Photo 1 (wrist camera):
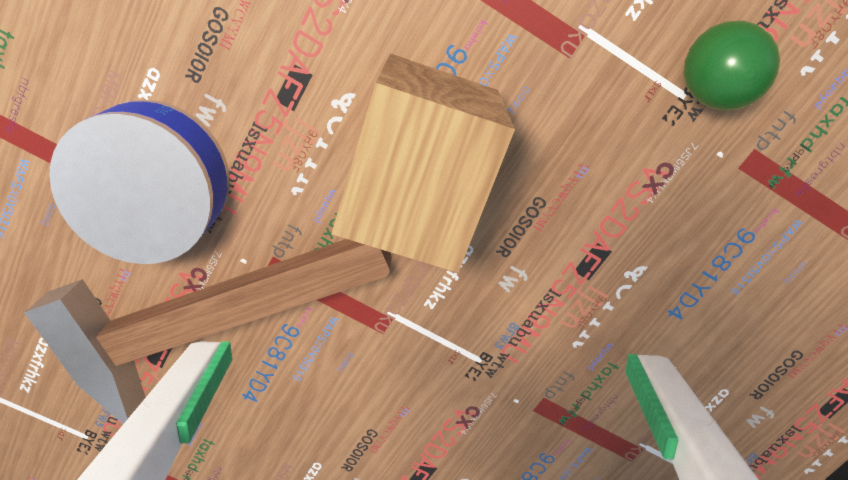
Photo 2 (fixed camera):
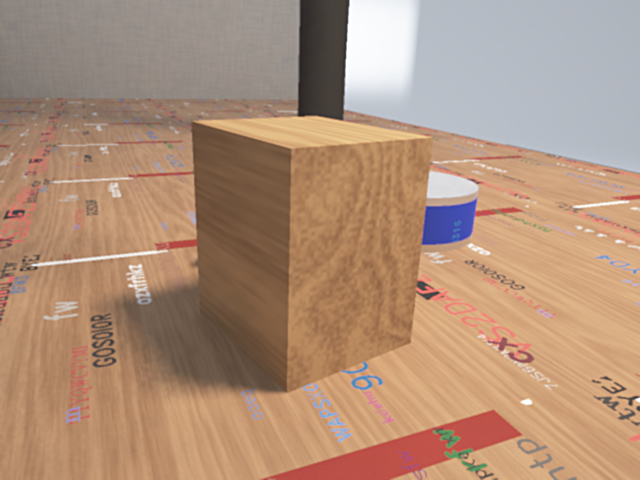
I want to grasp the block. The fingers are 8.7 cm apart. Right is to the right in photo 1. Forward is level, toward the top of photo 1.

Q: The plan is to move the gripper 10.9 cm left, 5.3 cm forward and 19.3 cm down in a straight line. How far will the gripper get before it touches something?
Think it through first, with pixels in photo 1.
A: Path of the gripper's tip: (428, 356) to (201, 19)
Height above the table: 23.3 cm to 4.0 cm
Nothing is in the way.
Answer: All the way
